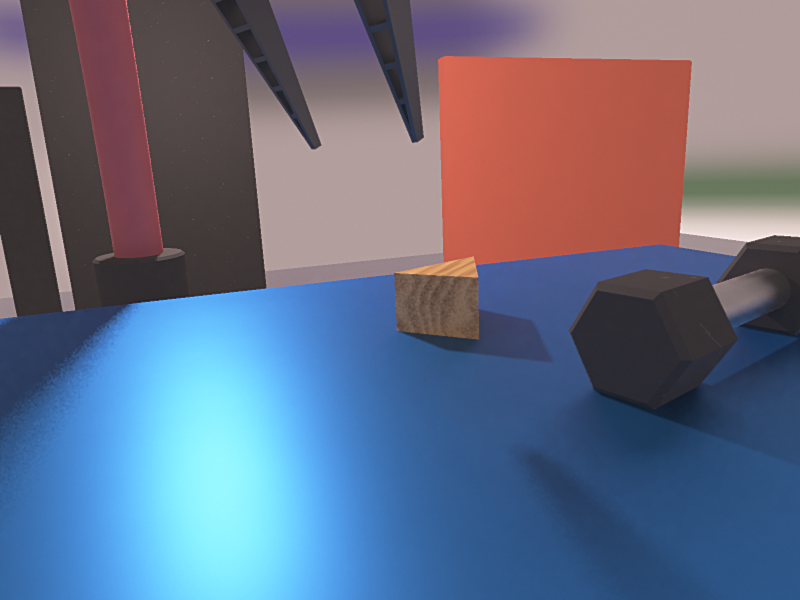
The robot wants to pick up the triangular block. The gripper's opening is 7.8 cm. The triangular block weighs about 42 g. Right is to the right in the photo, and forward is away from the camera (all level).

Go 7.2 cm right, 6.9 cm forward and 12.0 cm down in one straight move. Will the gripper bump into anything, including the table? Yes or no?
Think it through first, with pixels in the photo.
Path of the gripper's tip: (362, 144) to (480, 317)
Height above the table: 11.5 cm to -0.5 cm
After 14.8 cm, a finger hits the table at (525, 322).
Answer: Yes
